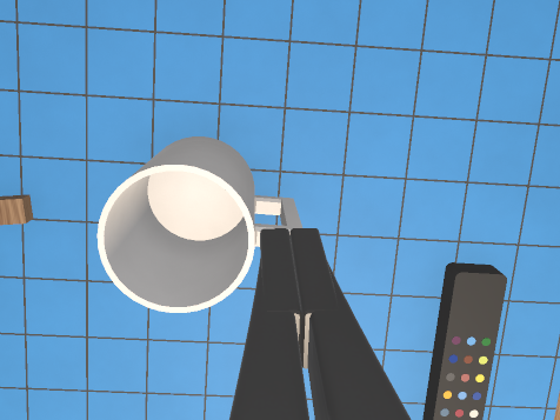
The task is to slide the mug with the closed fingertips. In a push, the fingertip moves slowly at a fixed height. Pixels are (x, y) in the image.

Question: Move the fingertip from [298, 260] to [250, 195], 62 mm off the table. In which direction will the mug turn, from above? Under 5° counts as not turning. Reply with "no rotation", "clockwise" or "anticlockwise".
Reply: anticlockwise
